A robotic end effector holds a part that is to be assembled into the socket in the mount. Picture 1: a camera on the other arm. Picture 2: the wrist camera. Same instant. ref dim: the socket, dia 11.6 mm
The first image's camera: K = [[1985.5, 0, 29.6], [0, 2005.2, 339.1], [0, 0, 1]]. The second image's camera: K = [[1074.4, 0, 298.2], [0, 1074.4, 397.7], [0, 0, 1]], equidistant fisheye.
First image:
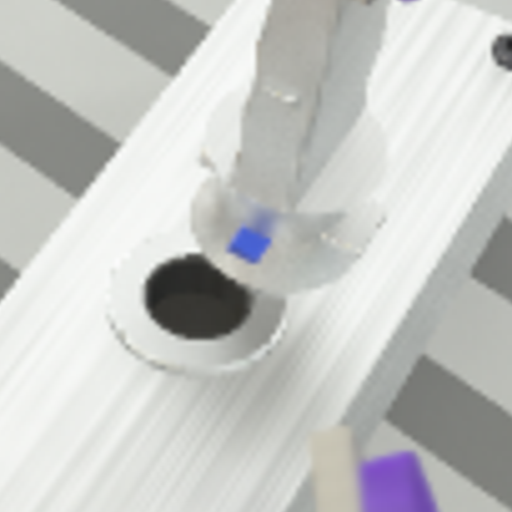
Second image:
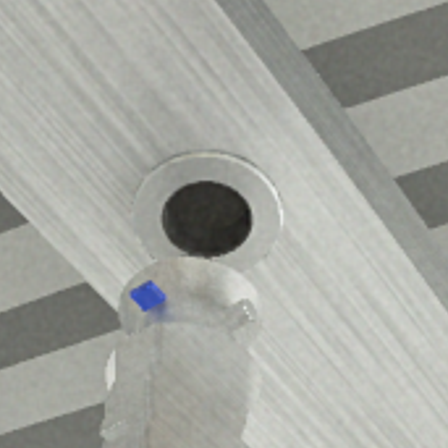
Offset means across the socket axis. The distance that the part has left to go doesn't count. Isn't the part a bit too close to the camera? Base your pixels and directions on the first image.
No

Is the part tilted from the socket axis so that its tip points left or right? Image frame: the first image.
left

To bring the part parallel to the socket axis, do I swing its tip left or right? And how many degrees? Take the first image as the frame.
right, 3°
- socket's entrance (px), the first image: [197, 296]
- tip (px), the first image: [267, 261]
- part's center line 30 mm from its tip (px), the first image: [316, 67]
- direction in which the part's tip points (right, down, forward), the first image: [-0.07, 0.61, 0.79]
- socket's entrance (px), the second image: [207, 220]
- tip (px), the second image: [194, 284]
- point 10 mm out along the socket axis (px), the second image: [203, 262]
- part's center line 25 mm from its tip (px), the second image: [179, 415]
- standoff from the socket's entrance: 5 mm
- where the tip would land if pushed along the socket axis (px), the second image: [195, 265]
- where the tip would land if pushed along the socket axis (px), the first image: [263, 287]

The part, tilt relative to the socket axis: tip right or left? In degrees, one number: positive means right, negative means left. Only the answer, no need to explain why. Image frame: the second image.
1

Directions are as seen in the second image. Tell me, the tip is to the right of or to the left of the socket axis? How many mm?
left, 1 mm

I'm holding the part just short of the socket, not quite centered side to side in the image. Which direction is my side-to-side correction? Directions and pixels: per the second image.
Rightward.
